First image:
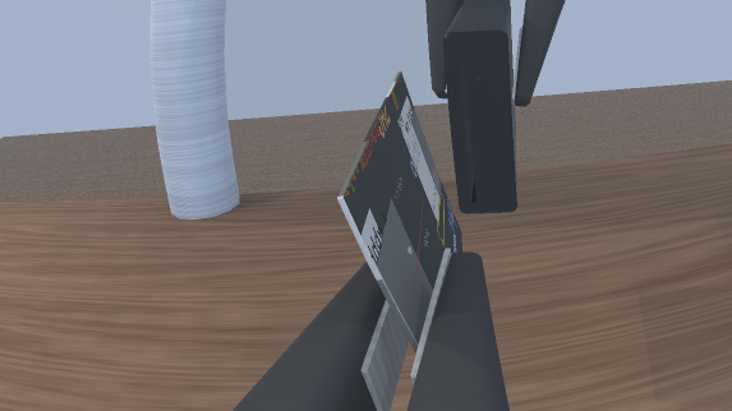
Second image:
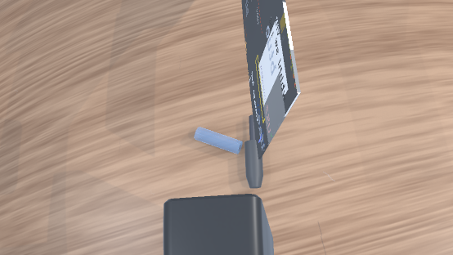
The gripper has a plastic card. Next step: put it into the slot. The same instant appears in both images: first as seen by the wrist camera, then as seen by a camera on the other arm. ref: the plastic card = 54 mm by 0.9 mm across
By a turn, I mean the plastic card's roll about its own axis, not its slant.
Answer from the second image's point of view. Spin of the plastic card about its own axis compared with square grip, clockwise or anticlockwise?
Clockwise
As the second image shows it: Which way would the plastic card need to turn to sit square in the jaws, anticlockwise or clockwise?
Anticlockwise
